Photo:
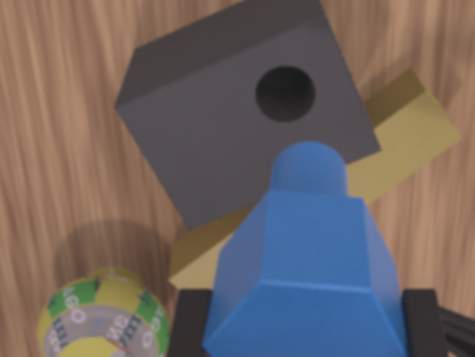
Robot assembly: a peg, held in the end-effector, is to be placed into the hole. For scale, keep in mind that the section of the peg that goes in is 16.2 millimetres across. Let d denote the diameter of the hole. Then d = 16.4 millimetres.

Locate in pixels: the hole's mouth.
(285, 94)
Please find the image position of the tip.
(309, 170)
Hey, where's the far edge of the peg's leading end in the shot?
(313, 193)
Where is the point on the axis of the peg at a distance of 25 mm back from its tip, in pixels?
(308, 238)
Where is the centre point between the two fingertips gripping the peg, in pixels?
(307, 310)
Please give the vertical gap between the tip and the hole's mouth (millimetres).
43.0 mm
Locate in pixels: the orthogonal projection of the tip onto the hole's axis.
(298, 170)
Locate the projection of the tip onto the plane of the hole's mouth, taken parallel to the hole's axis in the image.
(294, 94)
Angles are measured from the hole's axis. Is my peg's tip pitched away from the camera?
No.
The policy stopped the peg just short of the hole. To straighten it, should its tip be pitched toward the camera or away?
Its tip should be pitched away from the camera.
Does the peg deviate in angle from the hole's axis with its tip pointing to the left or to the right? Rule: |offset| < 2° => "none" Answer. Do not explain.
Right
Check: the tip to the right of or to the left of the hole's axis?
Right
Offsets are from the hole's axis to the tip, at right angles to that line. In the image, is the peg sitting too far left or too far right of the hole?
Right
